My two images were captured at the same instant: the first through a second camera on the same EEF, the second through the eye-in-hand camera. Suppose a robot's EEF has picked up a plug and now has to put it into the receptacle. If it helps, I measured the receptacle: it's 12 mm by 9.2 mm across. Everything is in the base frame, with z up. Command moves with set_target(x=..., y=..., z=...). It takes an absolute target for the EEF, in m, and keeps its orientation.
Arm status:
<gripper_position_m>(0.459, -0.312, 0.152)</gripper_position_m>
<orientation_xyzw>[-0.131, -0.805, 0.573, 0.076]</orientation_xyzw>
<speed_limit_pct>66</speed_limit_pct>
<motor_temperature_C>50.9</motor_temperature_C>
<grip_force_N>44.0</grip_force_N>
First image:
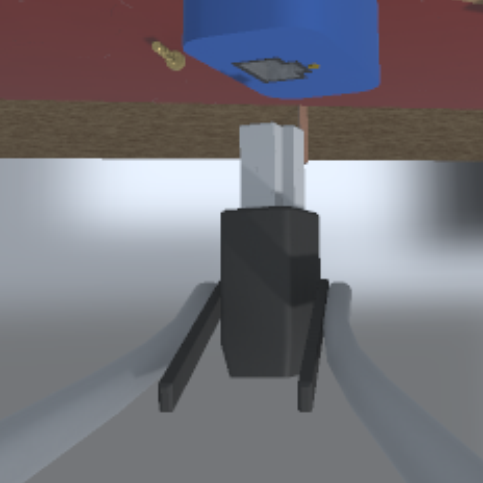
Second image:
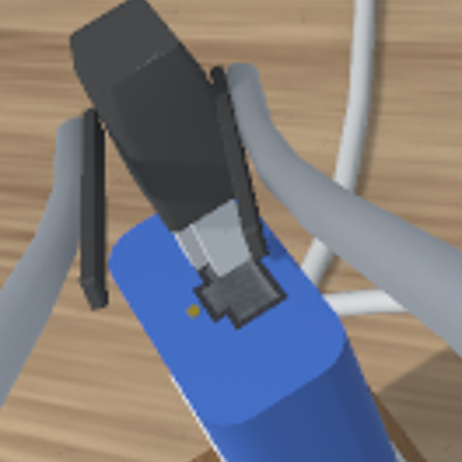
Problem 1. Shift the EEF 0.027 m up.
set_target(x=0.459, y=-0.312, z=0.179)
